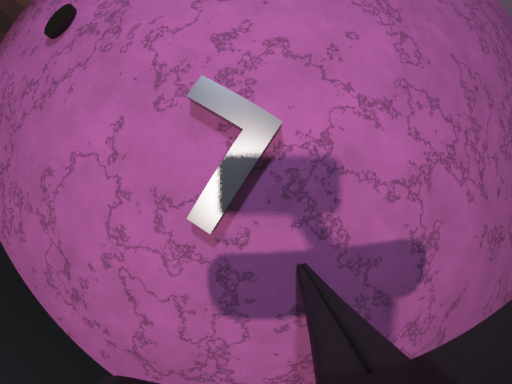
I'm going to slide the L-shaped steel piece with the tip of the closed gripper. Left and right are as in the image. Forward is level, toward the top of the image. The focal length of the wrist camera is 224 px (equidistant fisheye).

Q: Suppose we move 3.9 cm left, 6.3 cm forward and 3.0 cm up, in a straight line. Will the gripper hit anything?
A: No
